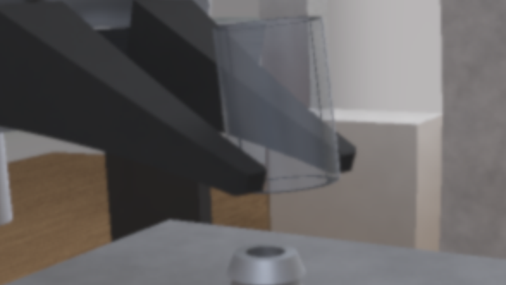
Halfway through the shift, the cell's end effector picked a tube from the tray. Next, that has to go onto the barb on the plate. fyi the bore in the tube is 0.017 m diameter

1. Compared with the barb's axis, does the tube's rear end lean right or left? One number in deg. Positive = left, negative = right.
+4
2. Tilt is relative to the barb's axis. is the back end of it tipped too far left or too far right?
left
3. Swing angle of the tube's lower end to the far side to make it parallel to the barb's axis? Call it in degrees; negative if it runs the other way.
+3
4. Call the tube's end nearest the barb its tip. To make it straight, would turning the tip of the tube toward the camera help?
No
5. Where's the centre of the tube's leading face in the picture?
[286, 184]
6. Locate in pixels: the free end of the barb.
[265, 251]
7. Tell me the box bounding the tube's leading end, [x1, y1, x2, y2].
[232, 175, 340, 194]
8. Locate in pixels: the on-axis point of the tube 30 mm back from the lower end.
[269, 34]
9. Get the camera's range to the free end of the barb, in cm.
15.5 cm
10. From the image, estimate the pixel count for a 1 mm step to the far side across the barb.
1.4
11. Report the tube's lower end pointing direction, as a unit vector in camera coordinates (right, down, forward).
[0.13, 0.97, 0.19]
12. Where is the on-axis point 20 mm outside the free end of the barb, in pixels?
[262, 155]
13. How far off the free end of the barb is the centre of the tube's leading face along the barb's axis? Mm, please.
14 mm
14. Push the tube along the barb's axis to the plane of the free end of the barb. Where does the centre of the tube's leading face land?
[287, 252]
